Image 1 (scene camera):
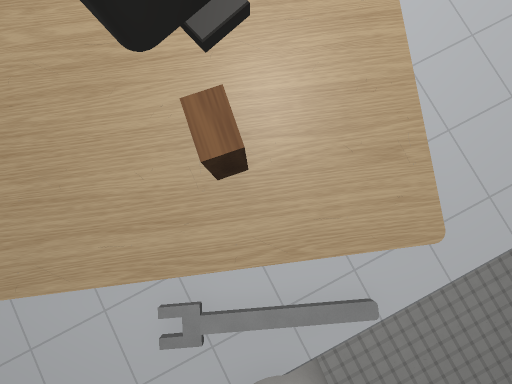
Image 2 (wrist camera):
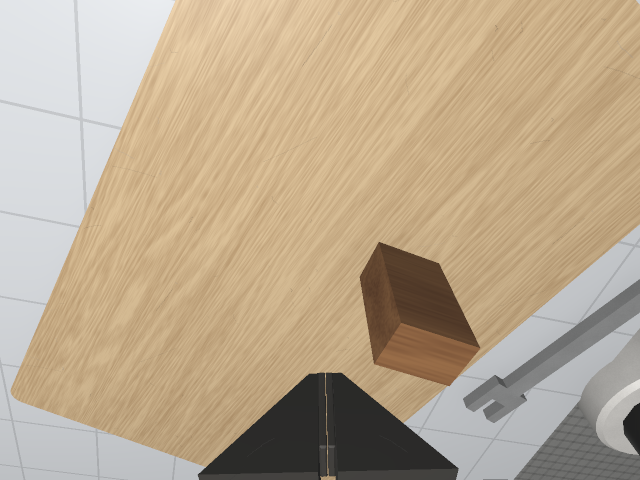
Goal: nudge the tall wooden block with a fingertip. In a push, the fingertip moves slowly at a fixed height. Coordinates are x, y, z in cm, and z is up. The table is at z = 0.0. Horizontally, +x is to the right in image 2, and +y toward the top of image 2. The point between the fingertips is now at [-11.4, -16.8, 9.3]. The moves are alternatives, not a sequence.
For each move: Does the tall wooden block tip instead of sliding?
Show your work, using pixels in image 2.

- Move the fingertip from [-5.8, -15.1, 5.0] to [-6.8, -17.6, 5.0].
Center of mass: [410, 307]
Path: [454, 278] to [424, 321]
The push is 5.0 cm up, and the edge of the base is 1.3 cm past the center of mass.
Tipping takes table friction over about 0.3, and most tables have more.
Answer: Yes.

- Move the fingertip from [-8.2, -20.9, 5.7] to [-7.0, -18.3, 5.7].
Center of mass: [410, 307]
Path: [390, 385] to [421, 345]
The push is 5.7 cm up, and the edge of the base is 1.3 cm past the center of mass.
Tipping takes table friction over about 0.2, and most tables have more.
Answer: Yes.
